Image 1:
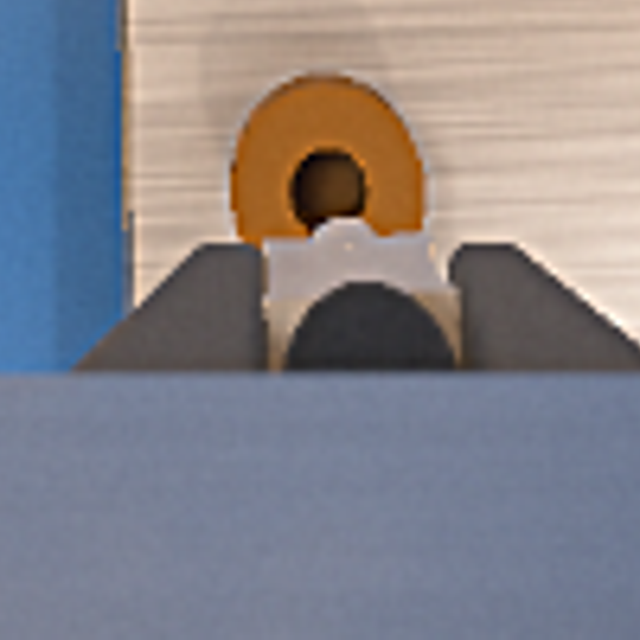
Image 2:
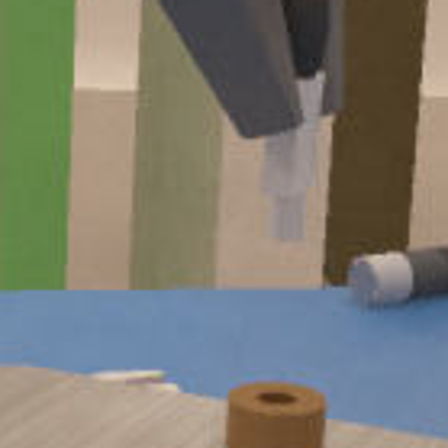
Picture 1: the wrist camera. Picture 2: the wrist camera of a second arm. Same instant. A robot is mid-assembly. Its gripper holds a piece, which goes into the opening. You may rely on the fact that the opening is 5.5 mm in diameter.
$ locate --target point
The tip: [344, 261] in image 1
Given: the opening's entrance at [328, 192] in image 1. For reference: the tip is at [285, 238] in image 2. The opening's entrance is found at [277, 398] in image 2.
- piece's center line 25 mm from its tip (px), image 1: [366, 365]
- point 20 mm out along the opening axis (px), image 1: [339, 247]
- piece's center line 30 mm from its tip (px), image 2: [299, 17]
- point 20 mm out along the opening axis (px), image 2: [286, 258]
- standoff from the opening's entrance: 22.9 mm
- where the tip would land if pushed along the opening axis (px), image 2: [275, 398]
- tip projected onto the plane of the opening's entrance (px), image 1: [331, 196]

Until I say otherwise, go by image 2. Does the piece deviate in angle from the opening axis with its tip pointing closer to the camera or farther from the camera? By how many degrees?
0°
